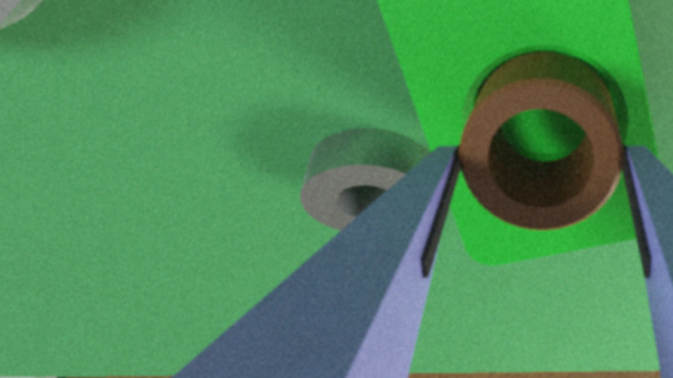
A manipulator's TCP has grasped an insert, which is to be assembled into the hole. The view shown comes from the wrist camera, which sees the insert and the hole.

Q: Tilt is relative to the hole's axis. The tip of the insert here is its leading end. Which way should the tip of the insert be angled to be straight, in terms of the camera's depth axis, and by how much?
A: Toward the camera, 6.2°
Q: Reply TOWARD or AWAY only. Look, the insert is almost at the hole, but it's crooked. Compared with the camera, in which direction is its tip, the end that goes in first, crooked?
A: AWAY
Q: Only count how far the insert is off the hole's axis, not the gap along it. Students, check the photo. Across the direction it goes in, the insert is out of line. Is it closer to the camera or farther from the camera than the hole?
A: Closer
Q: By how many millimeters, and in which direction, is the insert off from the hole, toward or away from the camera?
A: 2.2 mm toward the camera
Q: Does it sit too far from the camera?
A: No.
